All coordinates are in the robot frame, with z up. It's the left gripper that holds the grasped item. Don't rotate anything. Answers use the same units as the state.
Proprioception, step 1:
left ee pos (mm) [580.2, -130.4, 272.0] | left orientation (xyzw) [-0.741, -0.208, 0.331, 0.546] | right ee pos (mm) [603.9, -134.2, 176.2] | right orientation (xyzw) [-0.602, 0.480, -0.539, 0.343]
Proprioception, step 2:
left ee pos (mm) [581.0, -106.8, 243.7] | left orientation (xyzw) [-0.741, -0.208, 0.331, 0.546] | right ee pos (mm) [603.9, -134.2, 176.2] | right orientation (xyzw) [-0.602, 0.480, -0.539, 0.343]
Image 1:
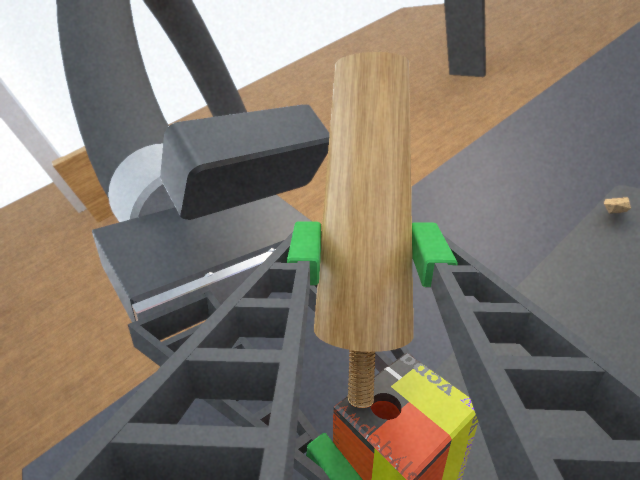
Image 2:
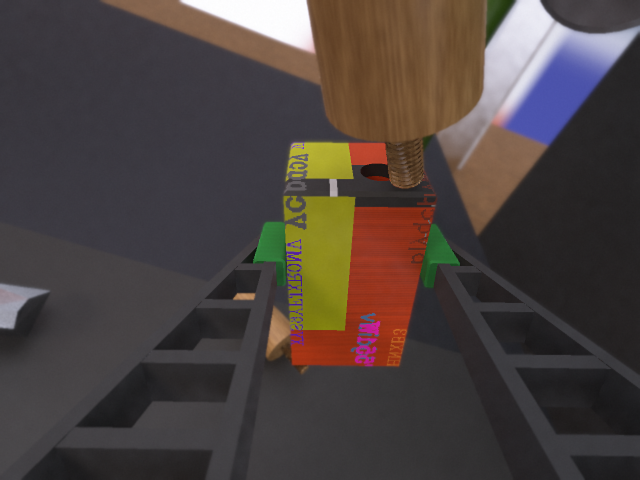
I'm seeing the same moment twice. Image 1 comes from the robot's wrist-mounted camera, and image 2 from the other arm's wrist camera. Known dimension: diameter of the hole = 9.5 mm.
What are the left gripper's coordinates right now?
[581.0, -106.8, 243.7]

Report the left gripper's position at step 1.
[580.2, -130.4, 272.0]
